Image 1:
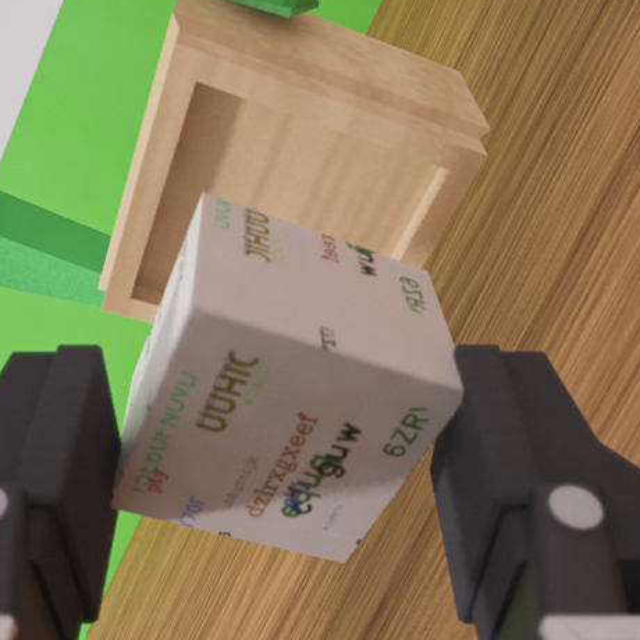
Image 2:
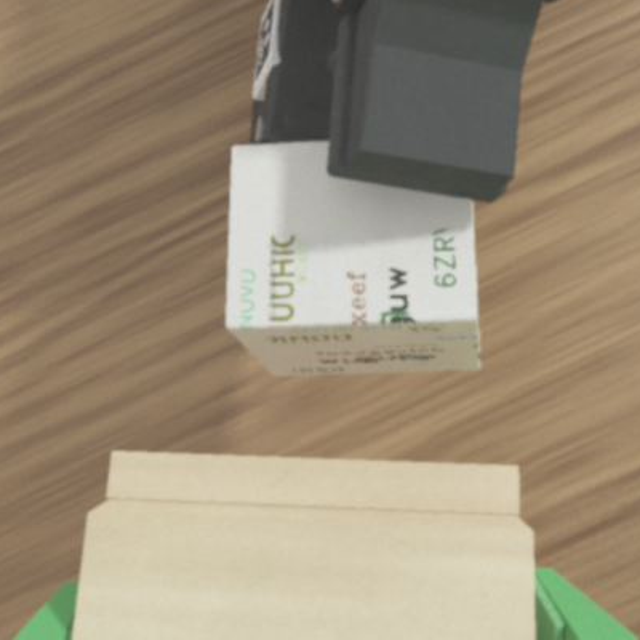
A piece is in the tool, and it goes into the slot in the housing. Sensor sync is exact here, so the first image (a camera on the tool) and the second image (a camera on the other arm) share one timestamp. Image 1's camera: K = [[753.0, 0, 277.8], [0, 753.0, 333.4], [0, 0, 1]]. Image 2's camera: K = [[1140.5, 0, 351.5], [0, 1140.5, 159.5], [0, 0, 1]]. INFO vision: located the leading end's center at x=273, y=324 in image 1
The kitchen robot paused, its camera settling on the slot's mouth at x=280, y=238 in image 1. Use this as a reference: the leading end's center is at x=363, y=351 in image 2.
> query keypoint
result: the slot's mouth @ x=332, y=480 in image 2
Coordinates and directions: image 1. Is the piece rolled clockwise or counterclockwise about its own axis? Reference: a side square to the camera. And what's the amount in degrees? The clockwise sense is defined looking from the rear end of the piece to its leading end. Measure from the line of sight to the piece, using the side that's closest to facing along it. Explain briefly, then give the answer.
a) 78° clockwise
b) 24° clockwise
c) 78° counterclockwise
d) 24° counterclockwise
Across its leading end, its midline runs from x=165, y=290 to x=374, y=356
Square to the camera, that would run from x=161, y=329 to x=386, y=319
So it's rolled about 24° clockwise
Answer: b
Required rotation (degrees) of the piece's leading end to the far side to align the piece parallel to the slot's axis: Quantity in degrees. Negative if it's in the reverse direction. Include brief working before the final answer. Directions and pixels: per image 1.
Leading end at x=273, y=324
20 mm back along its center line: x=277, y=420
If it were straight, that would be at x=274, y=426
The difference has a component of 5.5 px to the near side
At about 5.68 px/mm, that's 5.5 / 5.68 = 1.0 mm
Its rear end leans asin(1.0 / 20) = 3° that way, so its leading end points to the far side
Answer: -3
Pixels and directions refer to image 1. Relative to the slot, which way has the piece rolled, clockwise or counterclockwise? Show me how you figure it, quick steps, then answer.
Across its leading end, its midline runs from x=165, y=290 to x=374, y=356
Matched to the slot, that would run from x=164, y=293 to x=376, y=353
So it's rolled about 2° clockwise
Answer: Clockwise
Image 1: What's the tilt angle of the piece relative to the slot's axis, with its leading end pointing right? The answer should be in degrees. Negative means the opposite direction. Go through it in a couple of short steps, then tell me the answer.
Leading end at x=273, y=324
20 mm back along its center line: x=277, y=420
If it were straight, that would be at x=274, y=426
The difference has a component of 3.2 px right
At about 8.14 px/mm, that's 3.2 / 8.14 = 0.4 mm
Its rear end leans asin(0.4 / 20) = 1° that way, so its leading end points left
Answer: -1
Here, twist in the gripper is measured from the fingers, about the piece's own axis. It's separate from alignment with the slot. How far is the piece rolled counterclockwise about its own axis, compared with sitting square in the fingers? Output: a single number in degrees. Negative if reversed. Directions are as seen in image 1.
-22
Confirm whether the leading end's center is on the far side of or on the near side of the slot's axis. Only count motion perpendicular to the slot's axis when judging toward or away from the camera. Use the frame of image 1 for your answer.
Far side
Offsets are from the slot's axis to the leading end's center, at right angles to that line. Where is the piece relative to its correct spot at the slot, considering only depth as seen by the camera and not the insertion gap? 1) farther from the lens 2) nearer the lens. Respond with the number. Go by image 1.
1
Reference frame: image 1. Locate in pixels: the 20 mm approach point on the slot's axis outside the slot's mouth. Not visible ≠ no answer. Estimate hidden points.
x=282, y=315
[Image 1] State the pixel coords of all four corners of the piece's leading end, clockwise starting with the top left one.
x=203, y=190, x=427, y=269, x=329, y=430, x=133, y=374
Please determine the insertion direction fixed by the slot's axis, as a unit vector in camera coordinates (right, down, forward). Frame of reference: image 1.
[-0.01, -0.63, 0.77]
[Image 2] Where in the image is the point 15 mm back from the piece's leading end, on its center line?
x=362, y=249
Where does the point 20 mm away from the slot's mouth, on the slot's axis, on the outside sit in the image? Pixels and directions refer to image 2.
x=339, y=335
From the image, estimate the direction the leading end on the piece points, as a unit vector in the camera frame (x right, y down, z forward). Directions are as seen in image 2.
[0.01, 0.93, -0.37]
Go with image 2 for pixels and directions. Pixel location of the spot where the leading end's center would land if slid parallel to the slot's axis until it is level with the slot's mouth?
x=358, y=481
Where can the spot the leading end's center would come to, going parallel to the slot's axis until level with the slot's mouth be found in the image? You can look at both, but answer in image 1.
x=273, y=256
